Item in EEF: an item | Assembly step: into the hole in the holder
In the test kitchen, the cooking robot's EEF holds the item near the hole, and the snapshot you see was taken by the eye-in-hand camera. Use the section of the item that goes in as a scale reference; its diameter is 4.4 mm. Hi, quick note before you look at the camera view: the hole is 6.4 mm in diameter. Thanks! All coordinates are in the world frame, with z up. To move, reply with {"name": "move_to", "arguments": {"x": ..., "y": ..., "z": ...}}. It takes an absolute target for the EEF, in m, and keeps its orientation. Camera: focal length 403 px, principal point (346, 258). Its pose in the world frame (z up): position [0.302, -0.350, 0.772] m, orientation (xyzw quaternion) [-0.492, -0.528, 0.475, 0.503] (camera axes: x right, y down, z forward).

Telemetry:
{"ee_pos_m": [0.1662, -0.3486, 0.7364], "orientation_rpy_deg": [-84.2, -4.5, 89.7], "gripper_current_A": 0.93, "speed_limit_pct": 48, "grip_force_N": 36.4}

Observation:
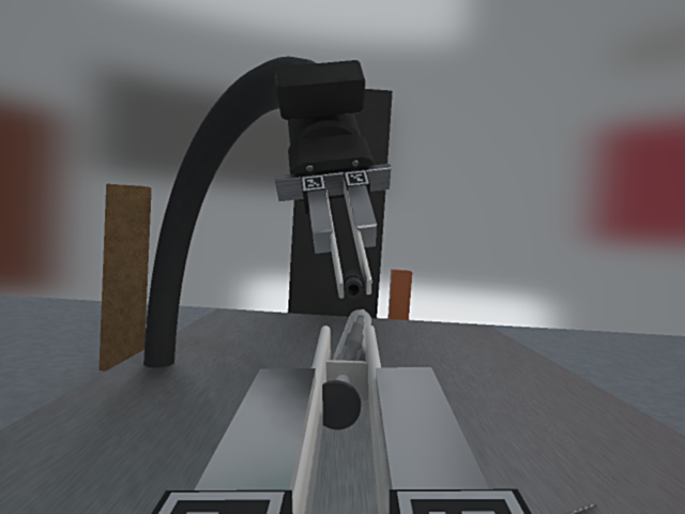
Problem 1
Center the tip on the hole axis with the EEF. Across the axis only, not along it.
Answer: {"name": "move_to", "arguments": {"x": 0.1666, "y": -0.3530, "z": 0.7413}}
